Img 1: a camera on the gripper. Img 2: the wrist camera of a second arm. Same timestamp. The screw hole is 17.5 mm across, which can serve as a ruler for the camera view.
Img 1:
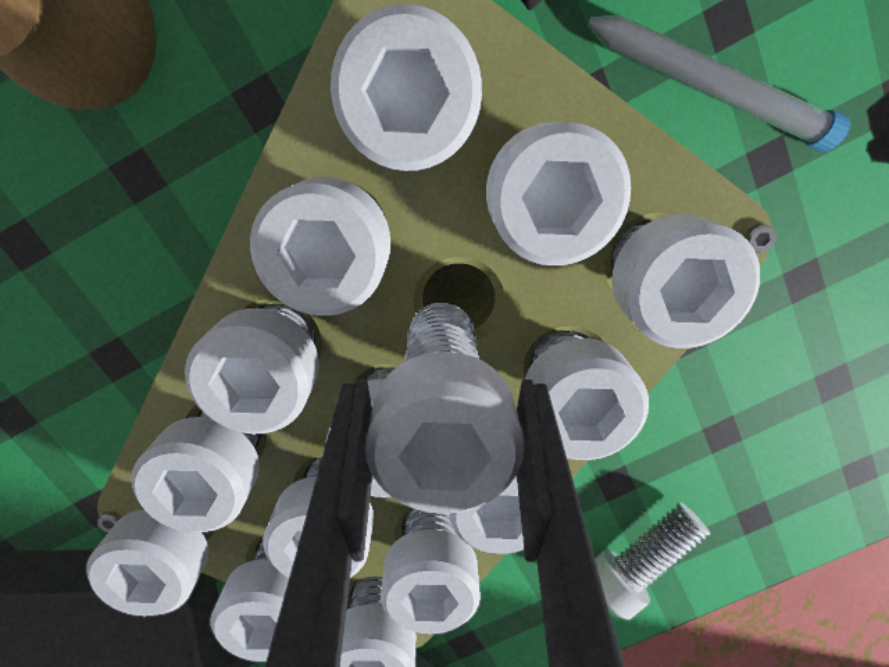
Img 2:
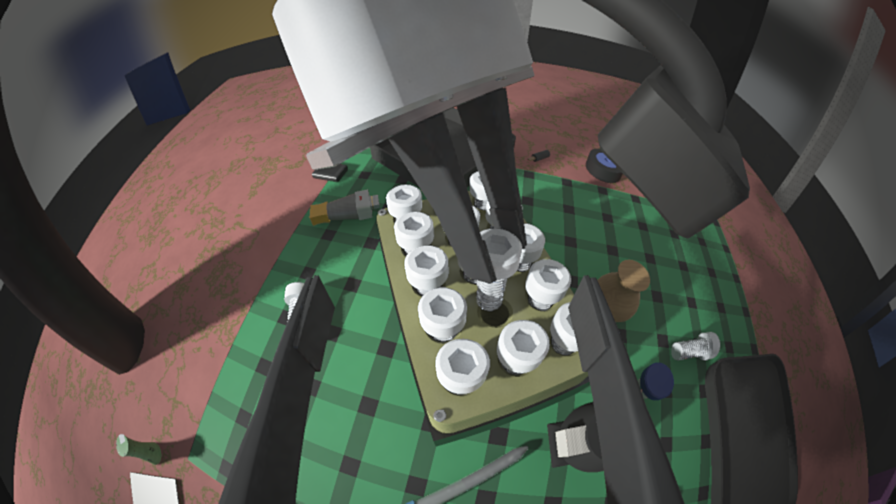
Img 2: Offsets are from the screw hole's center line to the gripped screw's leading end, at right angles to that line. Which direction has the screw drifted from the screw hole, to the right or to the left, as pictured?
It has drifted to the left.

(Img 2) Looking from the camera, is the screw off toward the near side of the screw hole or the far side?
Far side

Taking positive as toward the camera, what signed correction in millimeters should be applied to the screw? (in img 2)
+7.1 mm
